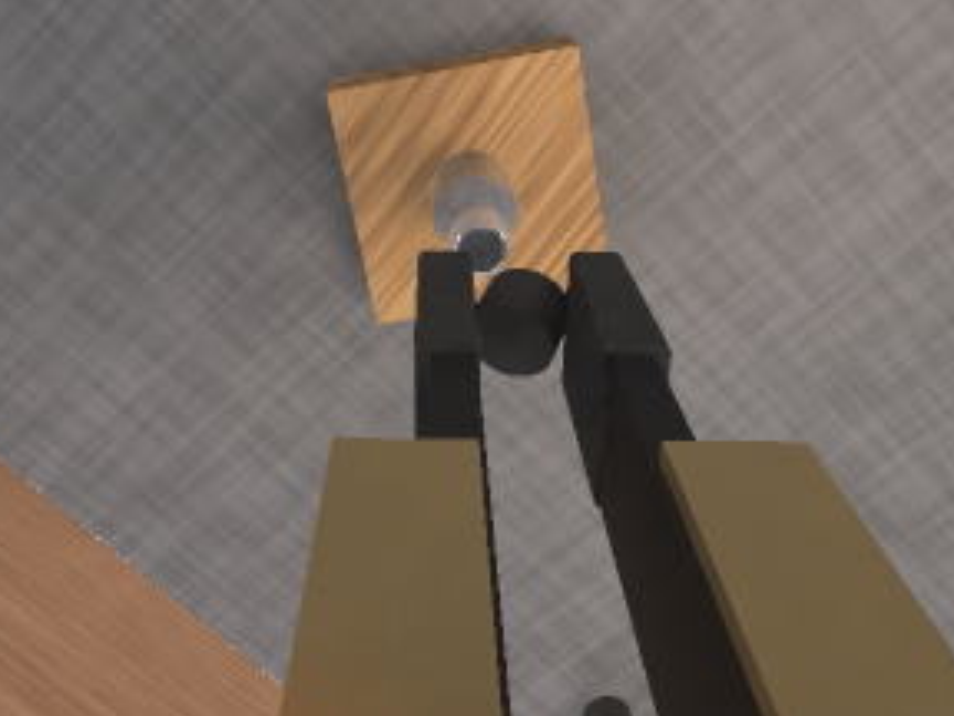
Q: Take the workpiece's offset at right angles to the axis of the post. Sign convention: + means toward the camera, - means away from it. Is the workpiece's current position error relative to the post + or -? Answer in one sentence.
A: The error is -.
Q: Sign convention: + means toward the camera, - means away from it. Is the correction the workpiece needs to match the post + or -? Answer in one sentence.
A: The correction is +.
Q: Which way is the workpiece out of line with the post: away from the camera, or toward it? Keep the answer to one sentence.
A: It is out of line away from the camera.
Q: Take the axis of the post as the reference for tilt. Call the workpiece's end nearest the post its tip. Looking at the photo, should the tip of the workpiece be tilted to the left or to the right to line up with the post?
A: To the left.
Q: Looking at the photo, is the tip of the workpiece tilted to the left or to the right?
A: To the right.
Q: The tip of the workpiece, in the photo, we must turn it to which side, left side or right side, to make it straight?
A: left
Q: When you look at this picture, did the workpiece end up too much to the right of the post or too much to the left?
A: right
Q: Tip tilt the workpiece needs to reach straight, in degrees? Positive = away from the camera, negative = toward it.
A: +14°
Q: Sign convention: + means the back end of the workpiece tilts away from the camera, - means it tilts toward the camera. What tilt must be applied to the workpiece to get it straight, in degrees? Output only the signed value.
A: -14
